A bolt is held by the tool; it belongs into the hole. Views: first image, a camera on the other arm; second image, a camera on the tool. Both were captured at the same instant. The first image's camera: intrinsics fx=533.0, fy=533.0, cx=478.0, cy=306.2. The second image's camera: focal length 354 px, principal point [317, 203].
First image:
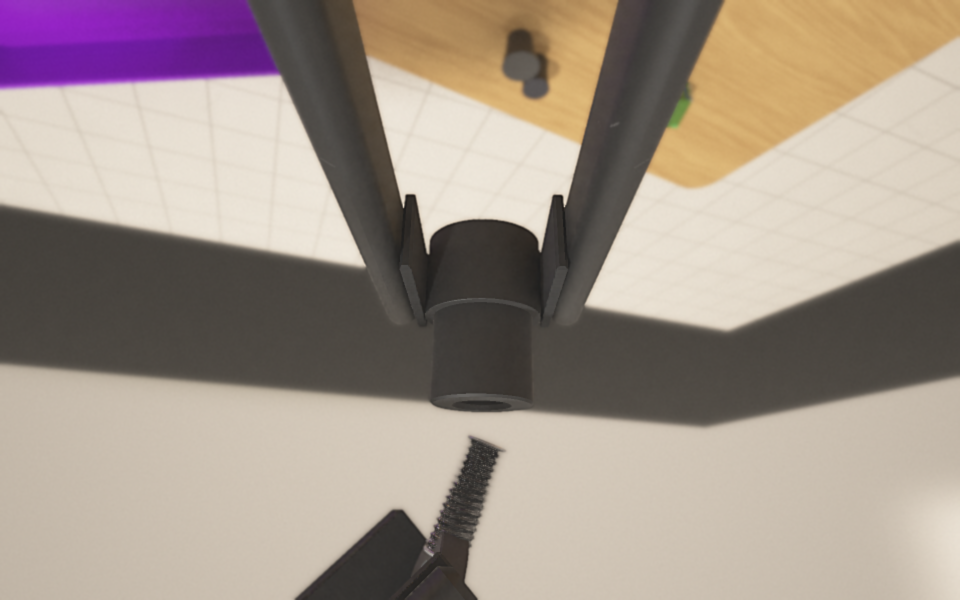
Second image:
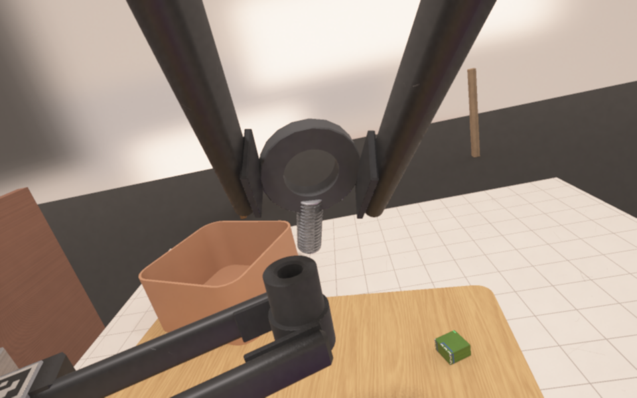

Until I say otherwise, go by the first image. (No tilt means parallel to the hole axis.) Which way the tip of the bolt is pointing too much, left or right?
It points too much to the right.
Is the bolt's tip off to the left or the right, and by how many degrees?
The right, 20°
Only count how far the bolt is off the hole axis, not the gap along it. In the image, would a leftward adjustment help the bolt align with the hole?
Yes
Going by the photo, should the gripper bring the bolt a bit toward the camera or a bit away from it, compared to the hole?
A bit toward the camera, 8 mm.
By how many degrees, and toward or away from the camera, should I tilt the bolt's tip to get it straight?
4 degrees, away from the camera.
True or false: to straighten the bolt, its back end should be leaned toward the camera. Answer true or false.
true
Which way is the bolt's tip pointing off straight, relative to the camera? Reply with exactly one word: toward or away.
toward
